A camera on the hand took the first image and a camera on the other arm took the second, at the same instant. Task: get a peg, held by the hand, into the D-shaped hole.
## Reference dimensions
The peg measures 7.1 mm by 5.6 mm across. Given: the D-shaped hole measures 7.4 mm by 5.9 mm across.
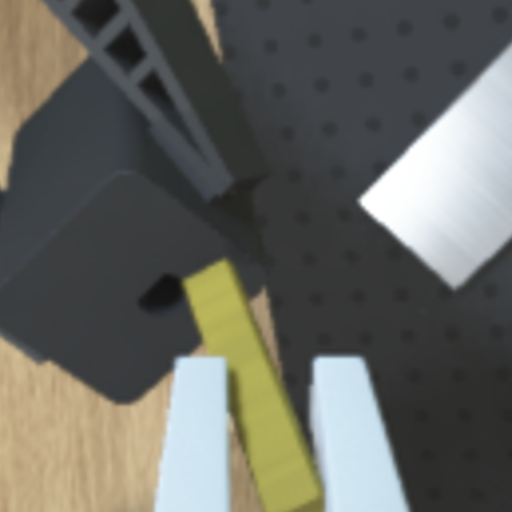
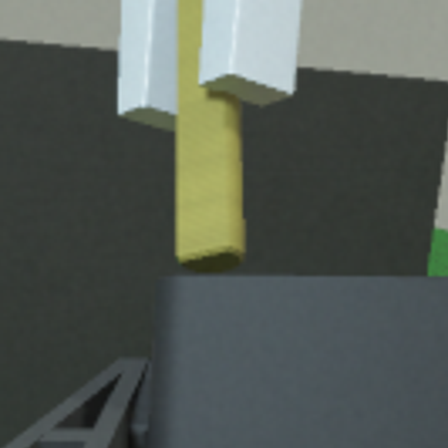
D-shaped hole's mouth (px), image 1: (162, 295)
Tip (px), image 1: (210, 277)
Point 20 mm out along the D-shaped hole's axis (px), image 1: (166, 388)
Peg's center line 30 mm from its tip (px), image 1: (272, 441)
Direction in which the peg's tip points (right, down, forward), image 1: [-0.22, -0.56, 0.80]
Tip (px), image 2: (211, 261)
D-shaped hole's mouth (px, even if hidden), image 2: (294, 312)
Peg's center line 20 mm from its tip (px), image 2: (208, 102)
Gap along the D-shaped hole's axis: 5.5 mm
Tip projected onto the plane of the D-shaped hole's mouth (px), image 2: (209, 312)
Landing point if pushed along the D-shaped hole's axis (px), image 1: (208, 255)

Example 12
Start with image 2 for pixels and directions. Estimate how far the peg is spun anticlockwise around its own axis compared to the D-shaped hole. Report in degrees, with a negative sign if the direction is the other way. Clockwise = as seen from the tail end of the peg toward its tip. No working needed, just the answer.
-21

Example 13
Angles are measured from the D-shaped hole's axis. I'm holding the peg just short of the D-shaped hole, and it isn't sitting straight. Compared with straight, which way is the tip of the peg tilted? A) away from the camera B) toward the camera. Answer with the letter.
B

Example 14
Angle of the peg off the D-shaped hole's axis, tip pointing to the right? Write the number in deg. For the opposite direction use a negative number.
3

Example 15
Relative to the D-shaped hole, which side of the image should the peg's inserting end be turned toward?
Left

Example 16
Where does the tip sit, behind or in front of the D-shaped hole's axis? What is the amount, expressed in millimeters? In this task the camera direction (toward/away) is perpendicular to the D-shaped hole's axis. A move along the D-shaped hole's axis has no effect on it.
Behind, 0.8 mm

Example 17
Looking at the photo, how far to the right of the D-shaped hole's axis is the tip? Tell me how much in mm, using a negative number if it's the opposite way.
-9.0

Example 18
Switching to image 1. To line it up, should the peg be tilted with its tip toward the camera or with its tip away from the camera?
Tilt it 5° with its tip away from the camera.

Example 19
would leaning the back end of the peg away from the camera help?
no
